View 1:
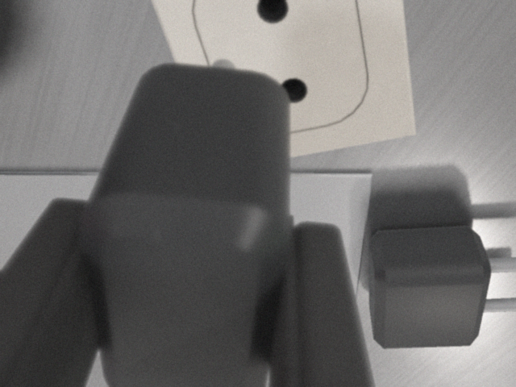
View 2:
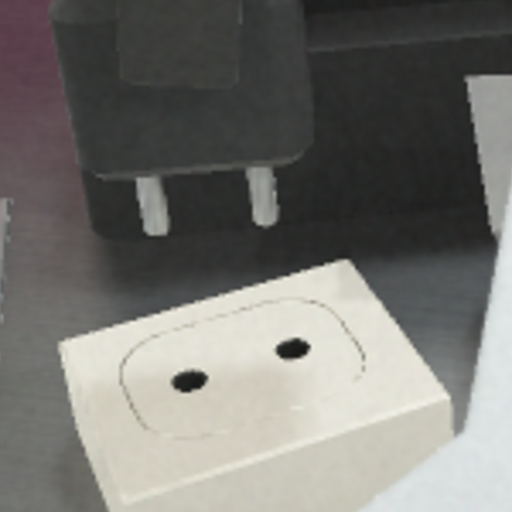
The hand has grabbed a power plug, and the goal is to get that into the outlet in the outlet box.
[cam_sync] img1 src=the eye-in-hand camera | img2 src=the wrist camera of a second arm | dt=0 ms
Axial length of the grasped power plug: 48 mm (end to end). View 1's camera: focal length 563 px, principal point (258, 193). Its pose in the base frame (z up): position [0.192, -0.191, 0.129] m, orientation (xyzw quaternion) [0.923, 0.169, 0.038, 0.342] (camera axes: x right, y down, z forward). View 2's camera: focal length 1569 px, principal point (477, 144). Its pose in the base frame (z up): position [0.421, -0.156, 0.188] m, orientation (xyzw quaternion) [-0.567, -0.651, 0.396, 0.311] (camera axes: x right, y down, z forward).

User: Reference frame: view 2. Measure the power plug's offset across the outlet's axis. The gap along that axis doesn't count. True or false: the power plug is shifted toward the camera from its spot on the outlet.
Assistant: False
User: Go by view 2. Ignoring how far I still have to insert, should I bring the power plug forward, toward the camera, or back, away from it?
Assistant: I should bring it forward.
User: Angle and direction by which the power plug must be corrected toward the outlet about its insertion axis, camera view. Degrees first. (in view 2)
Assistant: 19.7° counterclockwise
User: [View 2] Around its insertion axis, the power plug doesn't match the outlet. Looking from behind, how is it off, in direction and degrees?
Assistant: Clockwise by 19.7°
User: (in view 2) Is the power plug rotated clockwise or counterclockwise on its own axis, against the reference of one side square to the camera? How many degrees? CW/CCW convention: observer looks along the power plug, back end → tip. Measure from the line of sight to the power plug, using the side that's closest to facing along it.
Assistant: 7.4 degrees clockwise
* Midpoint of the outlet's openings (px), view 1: (283, 51)
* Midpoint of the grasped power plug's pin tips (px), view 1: (221, 116)
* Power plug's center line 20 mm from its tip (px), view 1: (208, 187)
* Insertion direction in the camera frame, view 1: [0.05, -0.64, 0.76]
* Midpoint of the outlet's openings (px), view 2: (241, 364)
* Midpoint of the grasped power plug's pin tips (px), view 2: (212, 225)
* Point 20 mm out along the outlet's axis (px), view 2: (227, 270)
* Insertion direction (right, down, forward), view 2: [0.04, 0.87, 0.49]
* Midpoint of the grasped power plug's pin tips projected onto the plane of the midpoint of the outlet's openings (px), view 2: (228, 330)
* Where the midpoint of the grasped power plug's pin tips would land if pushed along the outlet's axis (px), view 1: (231, 59)
